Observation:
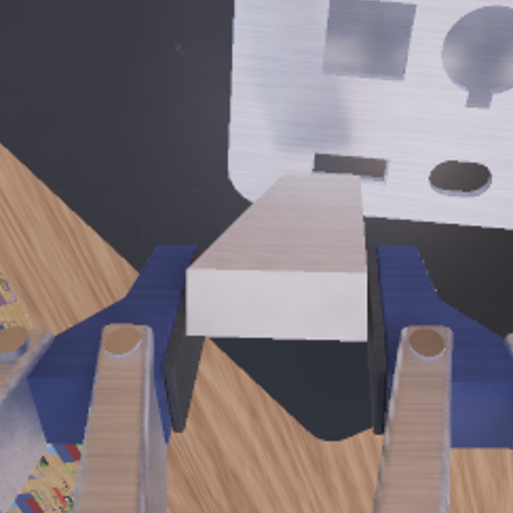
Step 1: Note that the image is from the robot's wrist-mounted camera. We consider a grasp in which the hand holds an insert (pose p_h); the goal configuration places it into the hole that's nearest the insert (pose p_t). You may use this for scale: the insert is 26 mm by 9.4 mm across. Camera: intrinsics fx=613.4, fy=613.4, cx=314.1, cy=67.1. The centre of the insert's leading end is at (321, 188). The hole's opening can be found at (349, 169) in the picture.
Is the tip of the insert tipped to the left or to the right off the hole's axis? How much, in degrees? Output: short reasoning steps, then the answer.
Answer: Tip at (321, 188)
50 mm back along its center line: (311, 215)
If it were straight, that would be at (319, 302)
The difference has a component of 6.2 px to the left
At about 3.83 px/mm, that's 6.2 / 3.83 = 1.6 mm
Its rear end leans asin(1.6 / 50) = 2° that way, so its tip points to the right
So: 2° right

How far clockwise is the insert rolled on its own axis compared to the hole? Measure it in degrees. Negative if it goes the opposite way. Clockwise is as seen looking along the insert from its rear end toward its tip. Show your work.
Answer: Across its tip, its midline runs from (283, 187) to (360, 188)
Matched to the hole, that would run from (283, 183) to (359, 193)
So it's rolled about 6° anticlockwise
So: -6

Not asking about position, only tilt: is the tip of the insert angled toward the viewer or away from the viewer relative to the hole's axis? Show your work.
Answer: Tip at (321, 188)
50 mm back along its center line: (311, 215)
If it were straight, that would be at (319, 302)
The difference has a component of 70.6 px toward the viewer
At about 2.97 px/mm, that's 70.6 / 2.97 = 23.8 mm
Its rear end leans asin(23.8 / 50) = 28° that way, so its tip points away from the viewer
So: Away

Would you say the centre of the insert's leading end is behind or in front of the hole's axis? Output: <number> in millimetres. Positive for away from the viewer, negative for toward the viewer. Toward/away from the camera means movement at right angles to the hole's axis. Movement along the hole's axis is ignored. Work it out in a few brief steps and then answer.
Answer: Tip at (321, 188), hole at (349, 169)
Gap along the axis ≈ 14.1 mm
Pushed straight in, it lands at (322, 164)
Its miss has a component of 4.9 px toward the viewer
Scale that way ≈ 2.33 px/mm
Offset = 4.9 / 2.33 = 2.1 mm
So: -2.1

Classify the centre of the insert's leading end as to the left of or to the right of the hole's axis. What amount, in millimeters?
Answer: 9.9 mm left

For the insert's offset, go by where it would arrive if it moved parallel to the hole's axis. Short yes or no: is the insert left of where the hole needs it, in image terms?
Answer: Yes
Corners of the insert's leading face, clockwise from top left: (283, 173), (360, 174), (360, 202), (283, 201)
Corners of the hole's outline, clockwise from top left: (314, 154), (387, 161), (383, 183), (312, 176)
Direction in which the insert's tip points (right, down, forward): [0.07, 0.06, 1.00]
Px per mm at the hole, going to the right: 2.8
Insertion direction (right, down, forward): [0.02, -0.42, 0.91]
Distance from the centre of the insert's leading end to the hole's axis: 10.1 mm
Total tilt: 29°
